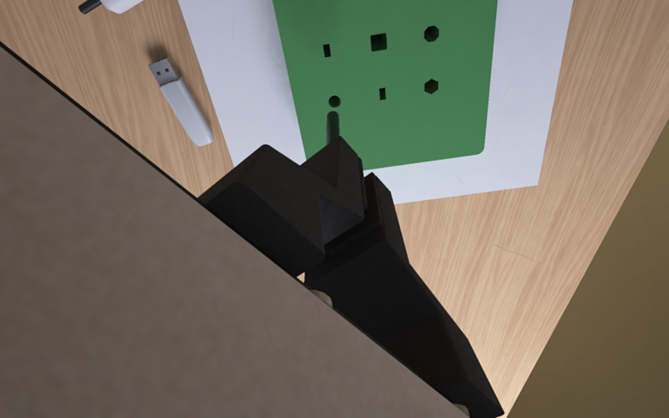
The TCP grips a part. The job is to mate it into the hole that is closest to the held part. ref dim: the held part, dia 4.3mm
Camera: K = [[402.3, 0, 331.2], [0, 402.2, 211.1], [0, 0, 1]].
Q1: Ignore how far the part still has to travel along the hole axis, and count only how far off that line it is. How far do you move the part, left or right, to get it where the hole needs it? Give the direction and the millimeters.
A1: 1.0 mm right

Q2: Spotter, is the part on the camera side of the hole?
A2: Yes

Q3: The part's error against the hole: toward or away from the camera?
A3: Toward

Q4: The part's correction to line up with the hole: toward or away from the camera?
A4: Away
